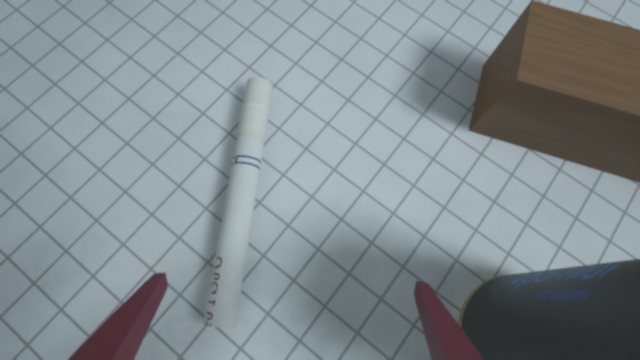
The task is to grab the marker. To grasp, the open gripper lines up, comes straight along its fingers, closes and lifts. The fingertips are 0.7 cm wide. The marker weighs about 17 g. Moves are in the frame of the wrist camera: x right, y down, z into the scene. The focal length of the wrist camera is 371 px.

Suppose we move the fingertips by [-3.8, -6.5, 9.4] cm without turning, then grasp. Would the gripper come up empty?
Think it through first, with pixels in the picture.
Open fingertips: [168, 121] and [307, 127]
Their height above the table: 1.6 cm
Way in: clear.
The fingers overlap it by 0.3 cm from their tips.
They meet a corner or a slope.
That's too steep for friction to hold.
Answer: Yes.

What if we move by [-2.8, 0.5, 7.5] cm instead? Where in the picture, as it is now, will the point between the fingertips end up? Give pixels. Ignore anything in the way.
[248, 252]

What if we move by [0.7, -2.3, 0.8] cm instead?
[313, 209]

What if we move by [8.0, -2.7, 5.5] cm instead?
[471, 193]

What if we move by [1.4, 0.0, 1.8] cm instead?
[333, 269]
